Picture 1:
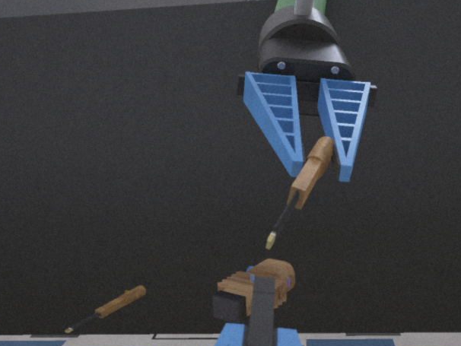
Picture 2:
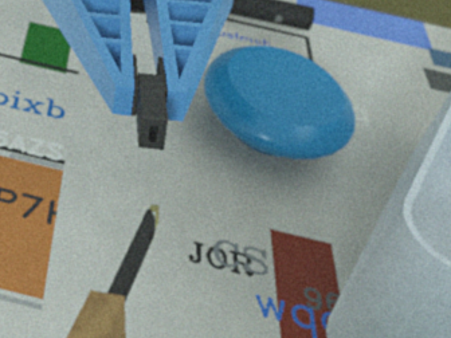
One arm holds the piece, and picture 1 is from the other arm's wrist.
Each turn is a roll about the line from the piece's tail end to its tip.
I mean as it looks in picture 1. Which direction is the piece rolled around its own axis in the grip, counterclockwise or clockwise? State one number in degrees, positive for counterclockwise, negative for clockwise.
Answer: -7
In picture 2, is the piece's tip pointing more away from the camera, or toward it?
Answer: Away
